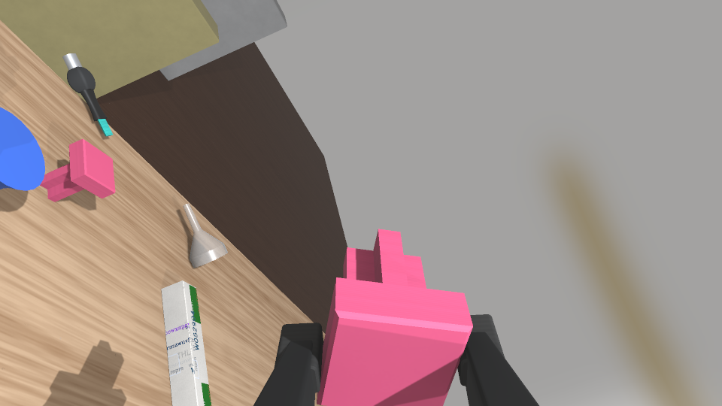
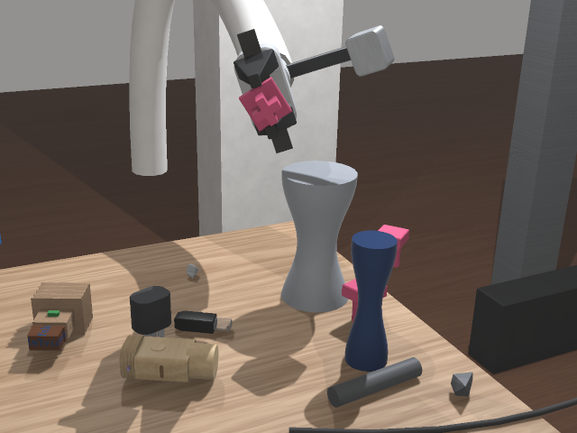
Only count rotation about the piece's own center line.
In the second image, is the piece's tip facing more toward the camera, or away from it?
Toward
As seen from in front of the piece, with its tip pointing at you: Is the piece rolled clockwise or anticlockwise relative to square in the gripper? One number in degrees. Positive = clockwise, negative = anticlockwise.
-13.6
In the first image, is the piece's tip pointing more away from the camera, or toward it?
Away
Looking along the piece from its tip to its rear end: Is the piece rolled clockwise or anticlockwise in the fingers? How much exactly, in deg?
13.6° anticlockwise
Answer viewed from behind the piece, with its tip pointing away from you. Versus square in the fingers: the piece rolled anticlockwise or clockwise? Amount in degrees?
13.6° clockwise
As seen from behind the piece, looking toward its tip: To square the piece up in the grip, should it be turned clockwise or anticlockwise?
Anticlockwise
